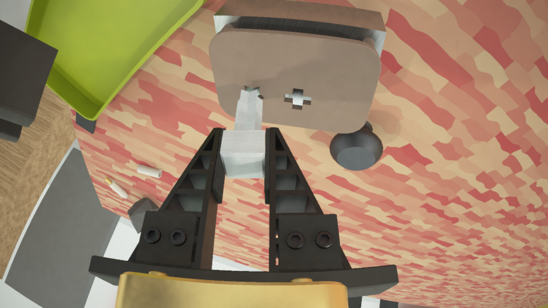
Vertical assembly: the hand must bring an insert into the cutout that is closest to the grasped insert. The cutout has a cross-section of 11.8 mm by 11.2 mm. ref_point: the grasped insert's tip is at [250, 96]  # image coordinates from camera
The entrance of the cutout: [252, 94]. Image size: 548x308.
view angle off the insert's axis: 40.4°
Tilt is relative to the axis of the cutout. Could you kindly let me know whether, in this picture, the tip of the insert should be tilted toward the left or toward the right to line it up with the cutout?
The tip should be tilted toward the right.
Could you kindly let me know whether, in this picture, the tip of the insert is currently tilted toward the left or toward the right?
The tip is tilted toward the left.
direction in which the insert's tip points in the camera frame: [0.00, -0.79, 0.62]
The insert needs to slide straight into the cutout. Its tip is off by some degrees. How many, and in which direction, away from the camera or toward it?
4.5 degrees, away from the camera.
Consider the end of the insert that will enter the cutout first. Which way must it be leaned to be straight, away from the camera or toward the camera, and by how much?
Toward the camera, 4.5°
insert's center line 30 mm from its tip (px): [245, 149]
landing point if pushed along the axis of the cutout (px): [252, 91]
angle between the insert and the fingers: 0.0°
